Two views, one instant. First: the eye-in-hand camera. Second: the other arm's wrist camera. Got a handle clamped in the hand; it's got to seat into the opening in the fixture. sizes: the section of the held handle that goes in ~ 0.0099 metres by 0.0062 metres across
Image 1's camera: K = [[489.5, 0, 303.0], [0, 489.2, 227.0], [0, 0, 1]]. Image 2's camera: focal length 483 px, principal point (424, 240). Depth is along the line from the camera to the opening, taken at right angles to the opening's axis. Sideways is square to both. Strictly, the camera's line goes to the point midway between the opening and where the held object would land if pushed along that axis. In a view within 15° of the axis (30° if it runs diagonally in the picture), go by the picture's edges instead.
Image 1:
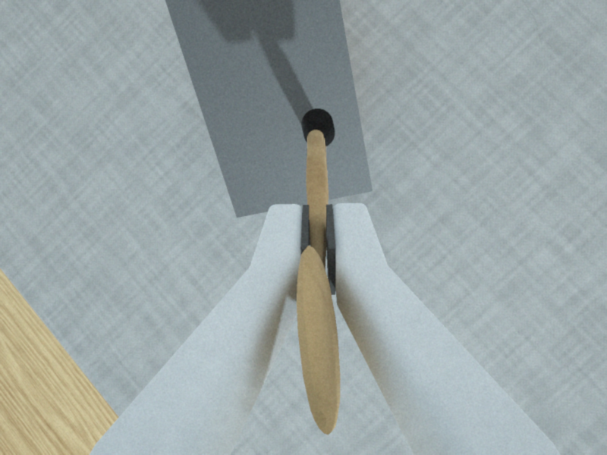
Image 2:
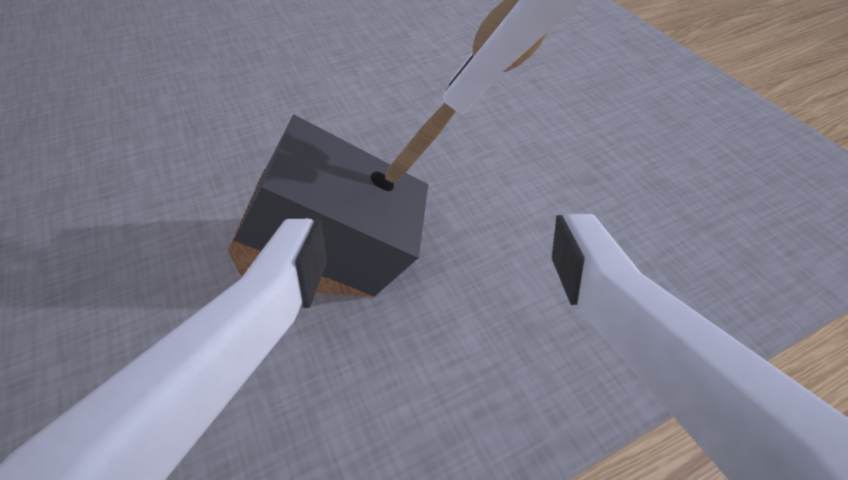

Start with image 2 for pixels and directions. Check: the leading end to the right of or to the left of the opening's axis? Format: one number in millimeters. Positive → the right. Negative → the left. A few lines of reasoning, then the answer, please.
Leading end at (389, 179), opening at (382, 181)
Gap along the axis ≈ 5.6 mm
Pushed straight in, it lands at (385, 184)
Its miss has a component of 4.1 px to the right
Scale that way ≈ 1.66 px/mm
Offset = 4.1 / 1.66 = 2.5 mm
Answer: 2.5

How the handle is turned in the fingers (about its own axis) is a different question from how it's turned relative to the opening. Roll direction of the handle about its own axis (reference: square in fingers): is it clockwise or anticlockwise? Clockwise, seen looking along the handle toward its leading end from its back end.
Anticlockwise
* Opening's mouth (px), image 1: (318, 128)
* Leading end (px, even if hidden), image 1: (316, 139)
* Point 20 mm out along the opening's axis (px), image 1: (318, 145)
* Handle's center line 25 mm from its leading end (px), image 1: (316, 162)
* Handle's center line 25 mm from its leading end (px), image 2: (410, 153)
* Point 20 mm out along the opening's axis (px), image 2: (398, 161)
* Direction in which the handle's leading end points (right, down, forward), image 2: [-0.53, 0.48, 0.70]
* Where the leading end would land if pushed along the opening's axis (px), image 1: (316, 134)
